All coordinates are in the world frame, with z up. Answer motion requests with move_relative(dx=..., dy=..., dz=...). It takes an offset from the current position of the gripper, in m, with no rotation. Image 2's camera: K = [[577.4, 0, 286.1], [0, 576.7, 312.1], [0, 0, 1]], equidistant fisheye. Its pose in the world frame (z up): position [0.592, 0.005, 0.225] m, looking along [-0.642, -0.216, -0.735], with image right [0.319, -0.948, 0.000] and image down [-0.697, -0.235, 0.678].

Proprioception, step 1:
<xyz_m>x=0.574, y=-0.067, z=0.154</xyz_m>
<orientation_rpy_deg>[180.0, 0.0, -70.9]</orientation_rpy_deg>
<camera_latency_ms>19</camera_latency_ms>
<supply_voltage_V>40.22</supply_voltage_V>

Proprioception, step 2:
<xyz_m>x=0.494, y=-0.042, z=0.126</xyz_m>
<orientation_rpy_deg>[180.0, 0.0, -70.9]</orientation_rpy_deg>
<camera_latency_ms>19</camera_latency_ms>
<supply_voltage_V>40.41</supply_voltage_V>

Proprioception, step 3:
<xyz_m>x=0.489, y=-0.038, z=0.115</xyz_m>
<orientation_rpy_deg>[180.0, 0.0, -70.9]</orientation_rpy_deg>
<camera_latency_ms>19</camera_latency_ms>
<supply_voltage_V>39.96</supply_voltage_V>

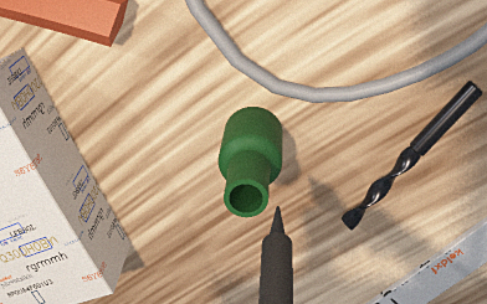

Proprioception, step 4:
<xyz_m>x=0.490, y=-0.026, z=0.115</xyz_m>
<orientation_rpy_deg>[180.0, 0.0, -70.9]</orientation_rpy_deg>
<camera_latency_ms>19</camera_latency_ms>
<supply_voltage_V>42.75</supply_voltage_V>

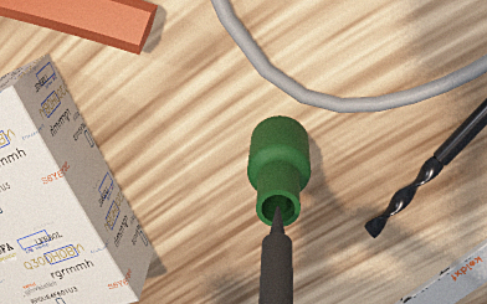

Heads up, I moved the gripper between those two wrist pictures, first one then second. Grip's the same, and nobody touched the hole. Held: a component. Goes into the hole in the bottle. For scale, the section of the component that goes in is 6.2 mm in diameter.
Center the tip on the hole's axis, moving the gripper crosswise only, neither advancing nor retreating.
move_relative(dx=-0.001, dy=0.000, dz=0.000)
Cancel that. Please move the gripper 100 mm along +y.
move_relative(dx=0.000, dy=0.100, dz=0.000)
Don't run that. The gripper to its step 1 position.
move_relative(dx=0.084, dy=-0.041, dz=0.039)
